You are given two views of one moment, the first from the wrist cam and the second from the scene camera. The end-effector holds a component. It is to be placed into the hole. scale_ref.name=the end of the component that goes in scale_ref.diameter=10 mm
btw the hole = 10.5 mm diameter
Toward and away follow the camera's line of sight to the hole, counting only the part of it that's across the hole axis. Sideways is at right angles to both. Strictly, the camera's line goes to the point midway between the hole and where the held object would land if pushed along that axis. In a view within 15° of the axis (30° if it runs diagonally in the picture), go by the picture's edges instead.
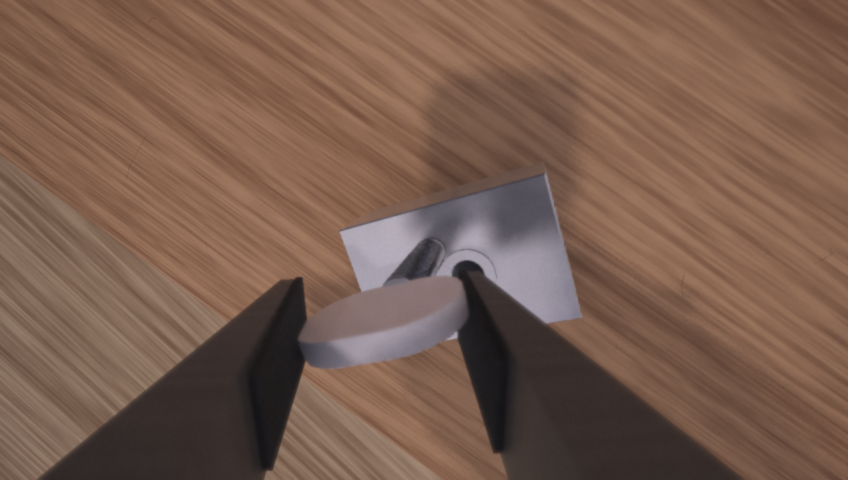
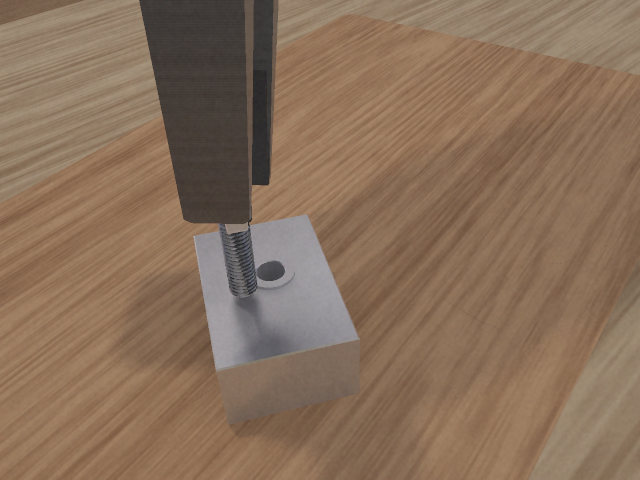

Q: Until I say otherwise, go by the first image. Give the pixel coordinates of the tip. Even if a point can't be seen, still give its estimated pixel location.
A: [430, 252]
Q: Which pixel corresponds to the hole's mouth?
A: [467, 276]
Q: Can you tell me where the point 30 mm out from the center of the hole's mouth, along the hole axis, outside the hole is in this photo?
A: [450, 318]
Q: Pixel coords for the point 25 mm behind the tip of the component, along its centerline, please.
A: [409, 282]
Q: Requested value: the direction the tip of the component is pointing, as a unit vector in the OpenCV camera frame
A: [0.24, -0.29, 0.93]
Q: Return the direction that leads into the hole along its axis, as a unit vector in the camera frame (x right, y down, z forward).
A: [0.25, -0.29, 0.93]
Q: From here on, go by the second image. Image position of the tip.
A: [243, 288]
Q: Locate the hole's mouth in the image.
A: [270, 270]
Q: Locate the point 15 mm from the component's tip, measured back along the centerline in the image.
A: [238, 255]
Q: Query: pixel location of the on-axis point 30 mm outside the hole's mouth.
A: [262, 203]
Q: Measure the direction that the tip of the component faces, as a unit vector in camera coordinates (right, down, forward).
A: [0.04, 0.77, 0.64]
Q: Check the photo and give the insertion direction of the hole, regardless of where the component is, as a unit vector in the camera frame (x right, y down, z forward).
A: [0.04, 0.76, 0.64]
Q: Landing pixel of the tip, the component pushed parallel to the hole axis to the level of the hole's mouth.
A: [244, 292]
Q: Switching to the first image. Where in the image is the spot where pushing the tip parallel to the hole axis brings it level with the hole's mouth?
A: [432, 250]
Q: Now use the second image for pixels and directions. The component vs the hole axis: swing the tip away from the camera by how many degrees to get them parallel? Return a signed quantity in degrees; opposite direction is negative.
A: 0.1
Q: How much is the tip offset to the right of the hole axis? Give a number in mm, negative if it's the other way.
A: -10.2
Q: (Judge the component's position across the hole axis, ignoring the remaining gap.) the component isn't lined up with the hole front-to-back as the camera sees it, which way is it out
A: forward, toward the camera
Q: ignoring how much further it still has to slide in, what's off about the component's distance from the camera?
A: it's too close
